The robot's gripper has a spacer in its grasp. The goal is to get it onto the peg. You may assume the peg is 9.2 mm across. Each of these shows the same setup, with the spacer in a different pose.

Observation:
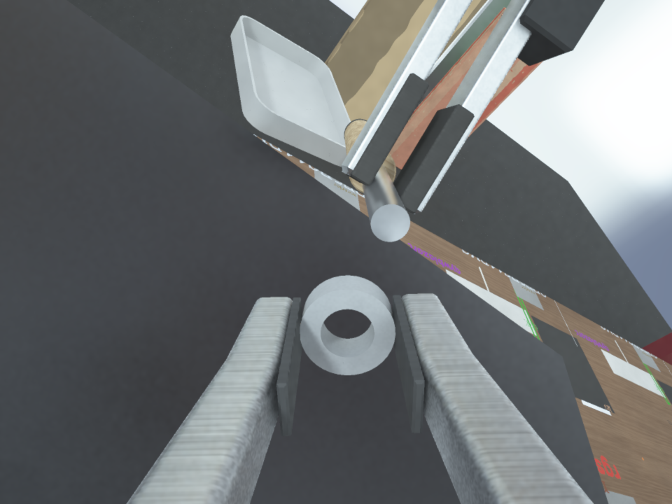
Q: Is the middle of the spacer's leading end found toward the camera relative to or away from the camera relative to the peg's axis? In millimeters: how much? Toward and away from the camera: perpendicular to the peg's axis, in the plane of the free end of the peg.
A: away, 20 mm
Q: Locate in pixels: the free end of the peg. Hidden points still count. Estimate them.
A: [390, 223]

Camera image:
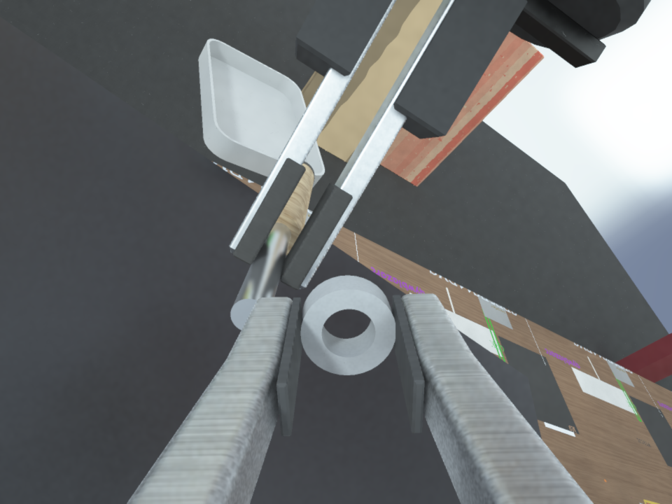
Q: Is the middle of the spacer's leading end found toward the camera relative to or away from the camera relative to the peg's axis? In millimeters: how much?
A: toward, 4 mm
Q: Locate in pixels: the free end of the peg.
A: [249, 315]

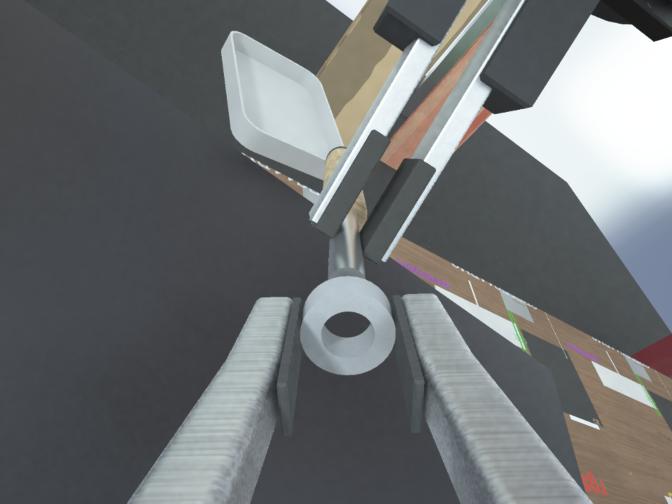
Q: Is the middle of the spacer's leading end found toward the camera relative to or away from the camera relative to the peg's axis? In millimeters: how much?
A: away, 7 mm
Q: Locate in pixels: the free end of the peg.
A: [347, 285]

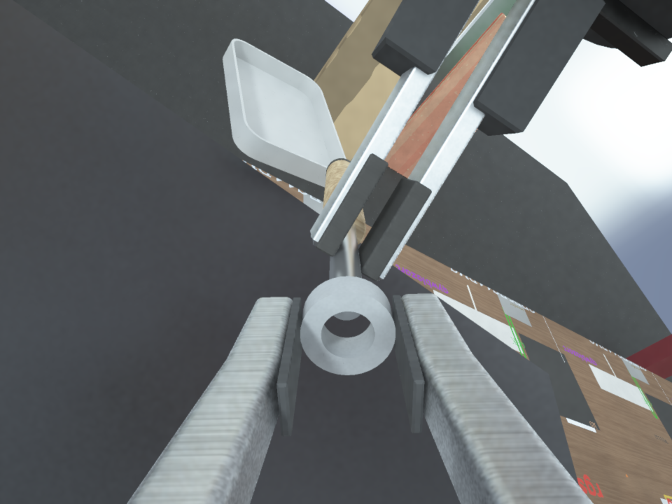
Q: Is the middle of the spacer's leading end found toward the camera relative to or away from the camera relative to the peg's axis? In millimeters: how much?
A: 0 mm
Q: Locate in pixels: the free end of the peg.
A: [346, 304]

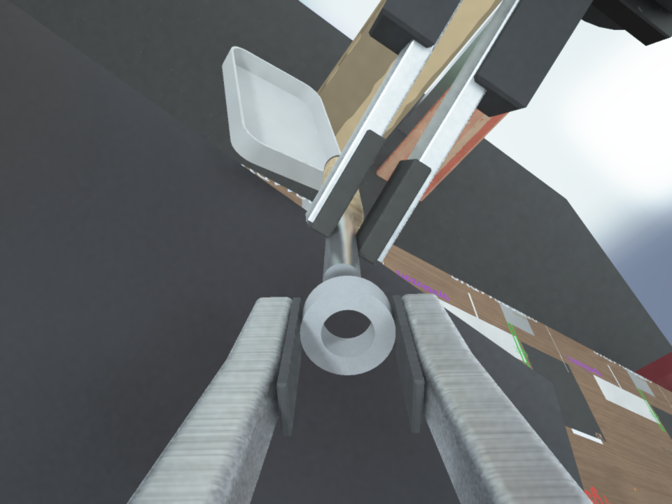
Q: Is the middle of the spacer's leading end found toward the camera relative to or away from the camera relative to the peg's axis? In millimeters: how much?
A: away, 8 mm
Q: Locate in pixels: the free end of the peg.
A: [342, 281]

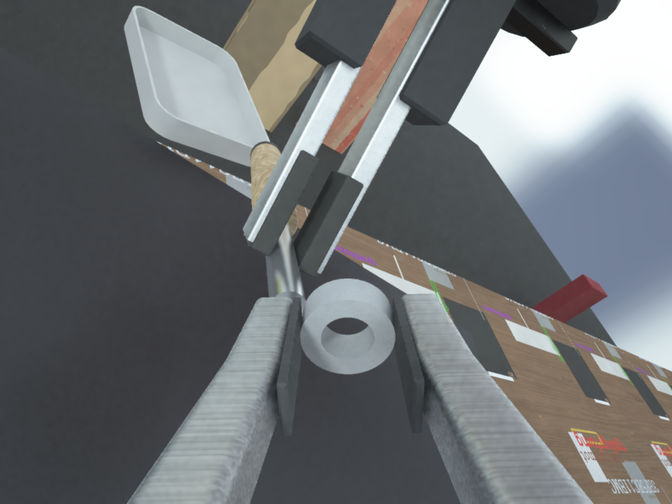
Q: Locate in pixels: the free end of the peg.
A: [288, 307]
